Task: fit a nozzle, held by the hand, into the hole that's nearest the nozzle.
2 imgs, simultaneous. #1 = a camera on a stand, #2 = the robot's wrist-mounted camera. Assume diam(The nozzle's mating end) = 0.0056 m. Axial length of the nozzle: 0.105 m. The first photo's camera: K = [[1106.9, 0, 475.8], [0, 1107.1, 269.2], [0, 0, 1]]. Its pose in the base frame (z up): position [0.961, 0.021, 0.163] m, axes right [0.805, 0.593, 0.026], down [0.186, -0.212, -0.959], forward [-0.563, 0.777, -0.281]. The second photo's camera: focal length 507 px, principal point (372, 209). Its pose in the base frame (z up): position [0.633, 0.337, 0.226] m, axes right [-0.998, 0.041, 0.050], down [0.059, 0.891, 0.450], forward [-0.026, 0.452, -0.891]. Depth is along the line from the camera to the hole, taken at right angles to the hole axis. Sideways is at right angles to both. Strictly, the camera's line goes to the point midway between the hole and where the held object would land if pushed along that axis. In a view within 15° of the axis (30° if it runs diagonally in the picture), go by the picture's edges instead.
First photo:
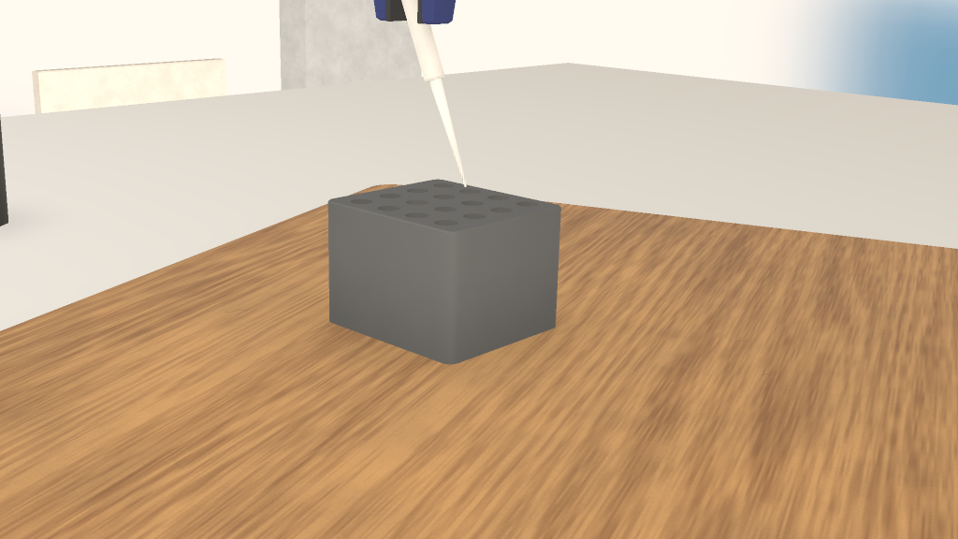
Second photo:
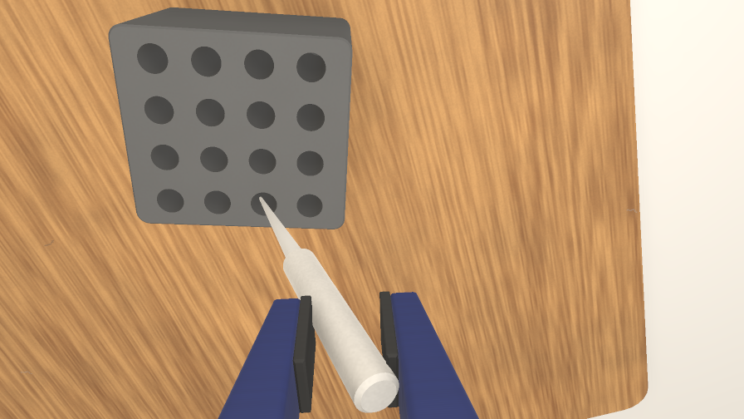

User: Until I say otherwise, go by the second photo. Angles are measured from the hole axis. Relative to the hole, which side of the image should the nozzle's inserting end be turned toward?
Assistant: Right

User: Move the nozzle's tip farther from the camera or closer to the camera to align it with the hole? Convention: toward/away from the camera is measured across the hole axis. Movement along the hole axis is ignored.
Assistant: farther

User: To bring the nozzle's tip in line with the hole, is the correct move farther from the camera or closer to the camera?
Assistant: farther

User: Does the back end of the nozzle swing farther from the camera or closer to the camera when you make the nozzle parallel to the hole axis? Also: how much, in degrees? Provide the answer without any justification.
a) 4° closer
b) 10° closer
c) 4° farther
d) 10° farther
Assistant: d

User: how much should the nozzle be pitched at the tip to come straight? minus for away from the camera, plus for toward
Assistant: +10°
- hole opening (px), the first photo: (470, 191)
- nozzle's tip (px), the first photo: (465, 186)
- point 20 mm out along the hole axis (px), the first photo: (471, 147)
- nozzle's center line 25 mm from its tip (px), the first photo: (450, 133)
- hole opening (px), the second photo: (263, 204)
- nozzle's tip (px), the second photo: (260, 198)
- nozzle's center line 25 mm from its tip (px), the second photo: (277, 226)
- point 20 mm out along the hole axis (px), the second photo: (255, 230)
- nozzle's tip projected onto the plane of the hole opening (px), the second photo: (261, 194)
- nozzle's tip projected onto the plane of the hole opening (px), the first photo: (465, 192)

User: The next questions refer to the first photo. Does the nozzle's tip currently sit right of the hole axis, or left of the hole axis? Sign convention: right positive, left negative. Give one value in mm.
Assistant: -2.0

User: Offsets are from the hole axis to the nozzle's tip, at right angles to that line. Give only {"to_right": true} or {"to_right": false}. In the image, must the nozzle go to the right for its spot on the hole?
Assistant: {"to_right": true}
